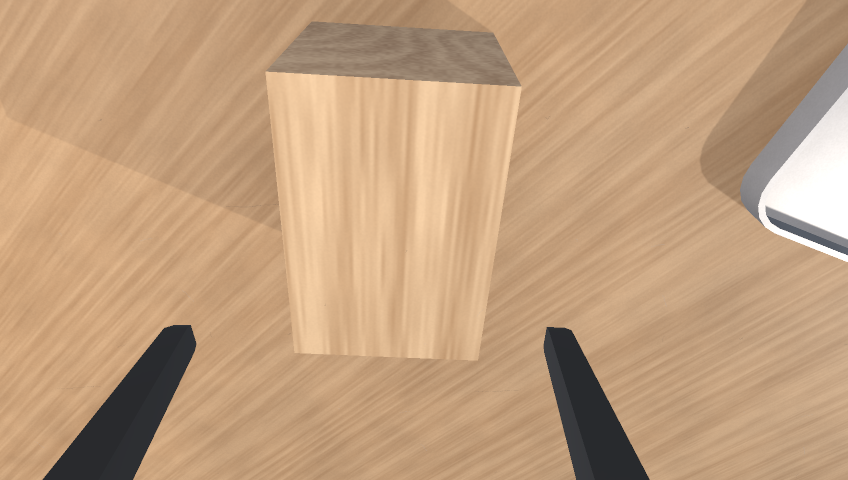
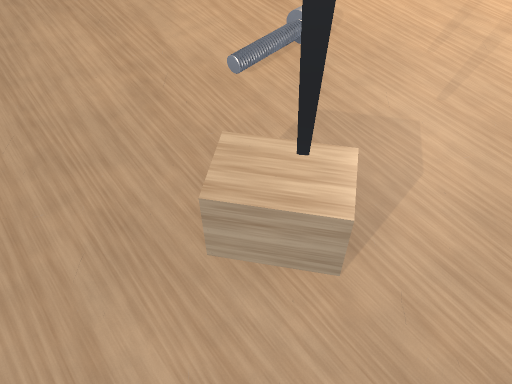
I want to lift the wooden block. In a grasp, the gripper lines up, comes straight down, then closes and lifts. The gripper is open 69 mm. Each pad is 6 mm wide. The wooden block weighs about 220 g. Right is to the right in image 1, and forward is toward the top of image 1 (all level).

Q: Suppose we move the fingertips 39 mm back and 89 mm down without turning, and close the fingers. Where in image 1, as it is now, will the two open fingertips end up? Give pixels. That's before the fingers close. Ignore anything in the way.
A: (303, 247) and (485, 248)

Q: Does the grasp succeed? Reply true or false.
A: true
